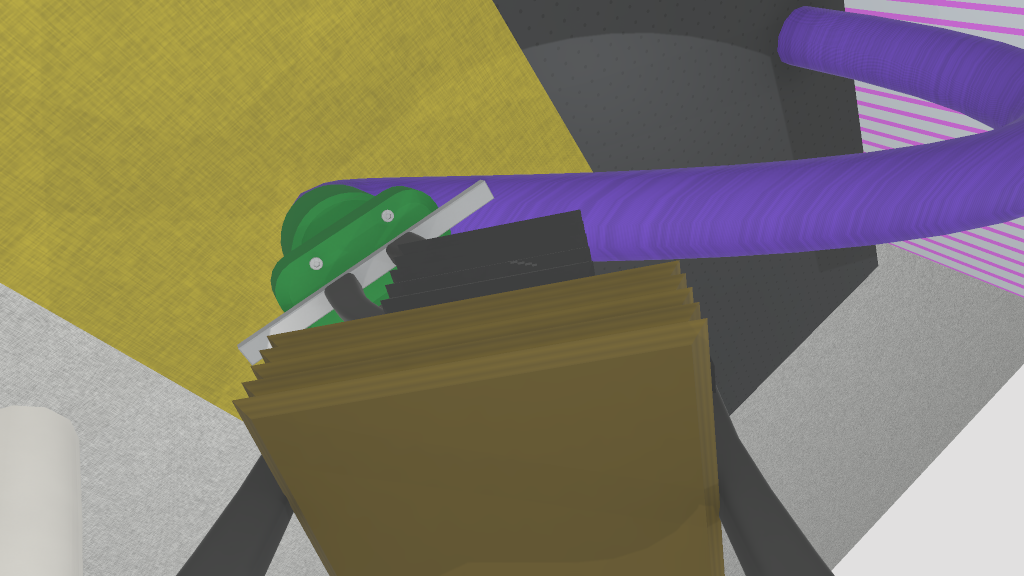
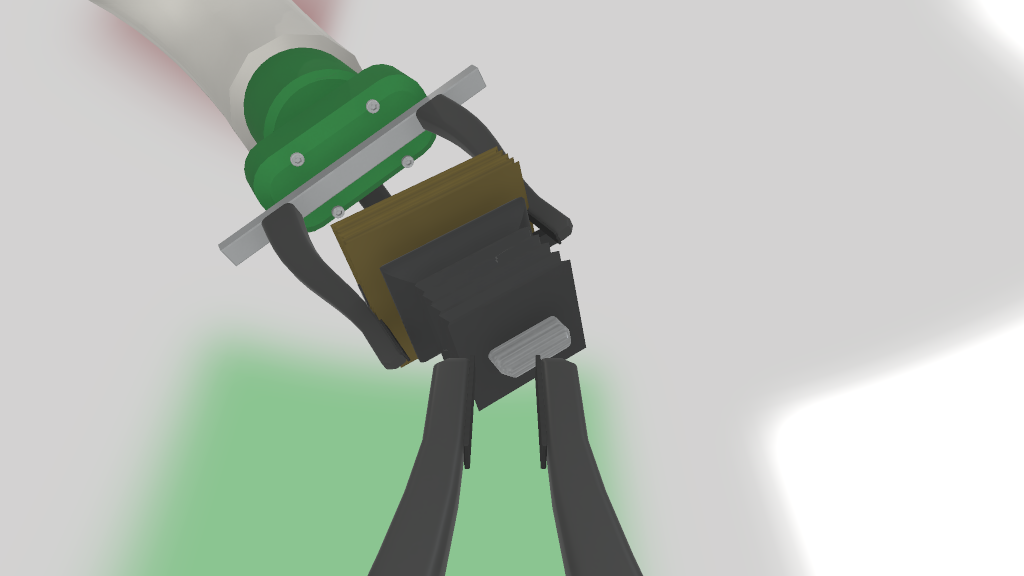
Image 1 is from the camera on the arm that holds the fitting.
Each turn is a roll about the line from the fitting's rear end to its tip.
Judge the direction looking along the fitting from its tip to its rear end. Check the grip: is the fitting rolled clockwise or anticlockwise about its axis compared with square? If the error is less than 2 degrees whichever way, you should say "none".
clockwise
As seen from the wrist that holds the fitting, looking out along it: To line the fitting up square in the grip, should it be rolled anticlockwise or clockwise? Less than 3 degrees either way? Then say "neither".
clockwise
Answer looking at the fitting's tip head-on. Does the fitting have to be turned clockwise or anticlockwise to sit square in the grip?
anticlockwise
